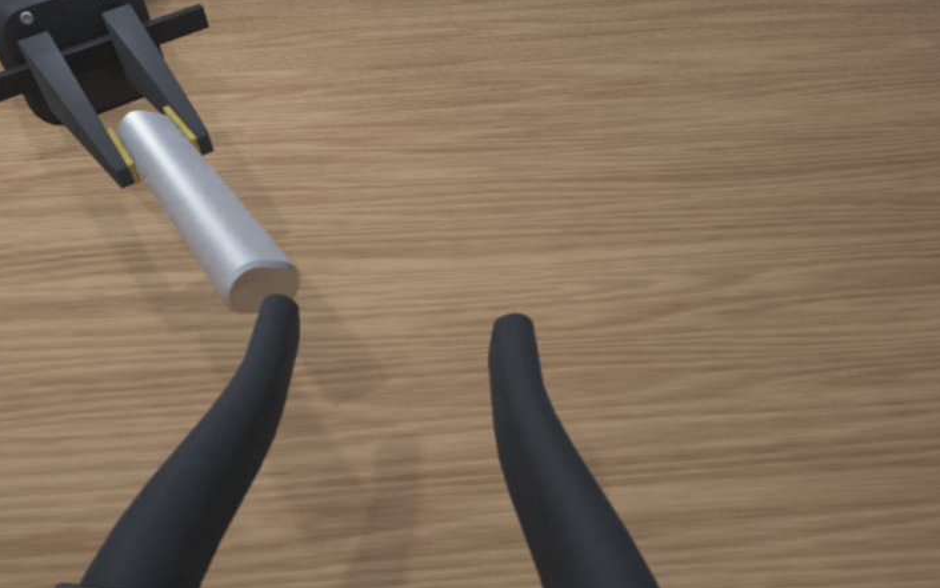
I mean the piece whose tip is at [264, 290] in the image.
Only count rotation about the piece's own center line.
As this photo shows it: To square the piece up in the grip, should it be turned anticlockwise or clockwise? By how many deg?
Anticlockwise, 32 degrees
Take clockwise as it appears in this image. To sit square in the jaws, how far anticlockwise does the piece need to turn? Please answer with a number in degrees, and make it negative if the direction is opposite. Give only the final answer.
32
